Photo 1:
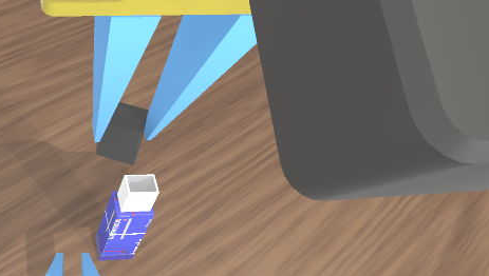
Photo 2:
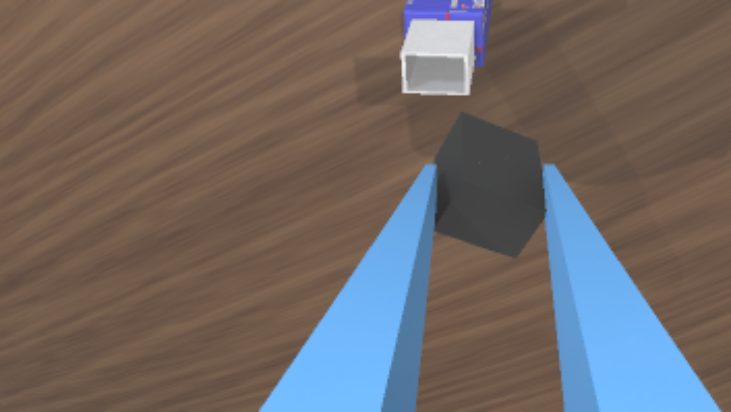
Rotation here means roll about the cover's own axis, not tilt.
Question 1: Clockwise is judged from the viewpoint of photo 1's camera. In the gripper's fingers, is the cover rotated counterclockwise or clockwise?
clockwise
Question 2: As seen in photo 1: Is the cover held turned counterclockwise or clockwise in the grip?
clockwise
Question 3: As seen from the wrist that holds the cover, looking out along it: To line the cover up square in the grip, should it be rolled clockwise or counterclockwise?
counterclockwise
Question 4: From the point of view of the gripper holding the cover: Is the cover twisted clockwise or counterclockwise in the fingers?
clockwise
